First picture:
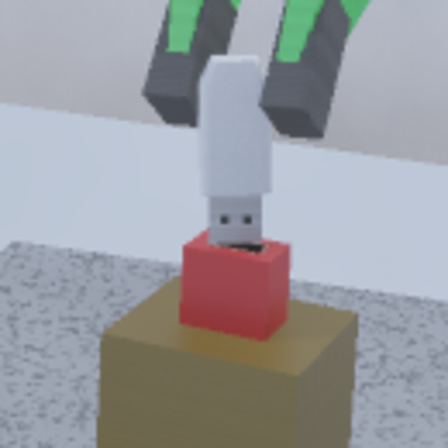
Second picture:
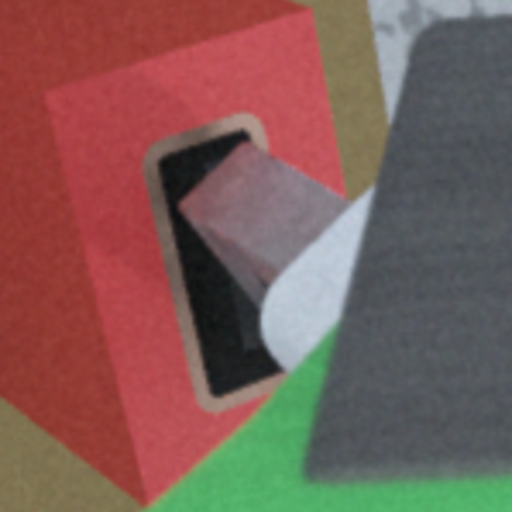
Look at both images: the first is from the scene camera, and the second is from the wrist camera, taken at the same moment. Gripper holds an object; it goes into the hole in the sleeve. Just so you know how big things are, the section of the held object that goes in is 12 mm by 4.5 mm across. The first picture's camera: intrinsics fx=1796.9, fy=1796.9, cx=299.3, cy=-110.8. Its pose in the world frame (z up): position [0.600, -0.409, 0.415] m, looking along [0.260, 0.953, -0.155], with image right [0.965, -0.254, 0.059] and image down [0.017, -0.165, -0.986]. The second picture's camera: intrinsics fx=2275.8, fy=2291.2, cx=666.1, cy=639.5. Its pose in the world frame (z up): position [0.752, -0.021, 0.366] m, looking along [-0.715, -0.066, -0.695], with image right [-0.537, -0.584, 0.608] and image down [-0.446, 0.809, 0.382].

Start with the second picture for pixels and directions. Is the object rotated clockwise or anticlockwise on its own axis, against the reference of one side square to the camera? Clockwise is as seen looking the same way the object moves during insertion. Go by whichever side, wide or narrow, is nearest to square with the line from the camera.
clockwise
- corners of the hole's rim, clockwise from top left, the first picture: (208, 243), (216, 236), (267, 246), (259, 253)
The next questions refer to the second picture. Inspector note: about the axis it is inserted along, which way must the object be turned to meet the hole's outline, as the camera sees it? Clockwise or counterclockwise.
clockwise
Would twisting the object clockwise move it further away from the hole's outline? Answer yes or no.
No
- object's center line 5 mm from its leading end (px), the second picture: (333, 294)
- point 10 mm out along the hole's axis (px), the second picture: (335, 326)
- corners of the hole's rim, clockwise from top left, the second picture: (154, 157), (248, 125), (298, 366), (210, 401)
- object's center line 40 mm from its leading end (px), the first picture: (234, 67)
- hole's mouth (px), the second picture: (229, 266)
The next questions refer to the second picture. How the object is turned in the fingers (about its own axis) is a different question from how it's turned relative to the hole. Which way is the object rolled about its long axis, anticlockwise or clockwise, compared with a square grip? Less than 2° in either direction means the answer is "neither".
anticlockwise
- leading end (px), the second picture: (278, 259)
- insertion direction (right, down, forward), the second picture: [-0.61, -0.38, 0.70]
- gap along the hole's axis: 1.6 mm
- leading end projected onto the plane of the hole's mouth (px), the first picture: (235, 247)
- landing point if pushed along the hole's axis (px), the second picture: (262, 250)
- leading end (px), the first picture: (235, 241)
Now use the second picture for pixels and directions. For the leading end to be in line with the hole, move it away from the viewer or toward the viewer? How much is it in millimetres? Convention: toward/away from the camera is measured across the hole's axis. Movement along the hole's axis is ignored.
toward, 1.2 mm
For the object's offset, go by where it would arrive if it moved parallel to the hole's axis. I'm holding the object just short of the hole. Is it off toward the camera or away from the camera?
It's off away from the camera.
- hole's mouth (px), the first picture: (237, 245)
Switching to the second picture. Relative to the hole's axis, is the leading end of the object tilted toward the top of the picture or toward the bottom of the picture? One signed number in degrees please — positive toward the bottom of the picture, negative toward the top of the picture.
-3
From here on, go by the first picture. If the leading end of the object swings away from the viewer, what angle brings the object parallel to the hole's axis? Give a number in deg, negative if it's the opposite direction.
1
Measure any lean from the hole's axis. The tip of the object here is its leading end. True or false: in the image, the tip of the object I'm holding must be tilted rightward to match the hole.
False
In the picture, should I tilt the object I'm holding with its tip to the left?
Yes
